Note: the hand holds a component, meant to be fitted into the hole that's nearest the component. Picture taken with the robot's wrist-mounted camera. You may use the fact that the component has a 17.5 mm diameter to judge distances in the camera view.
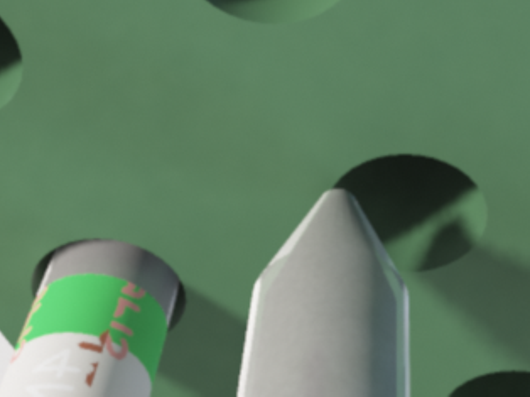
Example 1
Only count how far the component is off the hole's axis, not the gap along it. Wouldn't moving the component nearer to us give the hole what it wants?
No
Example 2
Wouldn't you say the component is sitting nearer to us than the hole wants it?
Yes
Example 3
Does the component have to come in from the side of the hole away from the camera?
No
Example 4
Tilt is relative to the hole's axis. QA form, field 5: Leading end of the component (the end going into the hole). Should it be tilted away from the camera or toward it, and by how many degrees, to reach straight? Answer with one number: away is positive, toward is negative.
-2°
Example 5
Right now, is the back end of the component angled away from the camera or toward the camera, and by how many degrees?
Toward the camera, 2 degrees
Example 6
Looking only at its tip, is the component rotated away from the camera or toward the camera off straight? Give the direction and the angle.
Away from the camera, 2°
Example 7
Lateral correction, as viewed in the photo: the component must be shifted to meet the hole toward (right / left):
Right
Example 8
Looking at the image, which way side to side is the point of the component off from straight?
Left
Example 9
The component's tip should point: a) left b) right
b
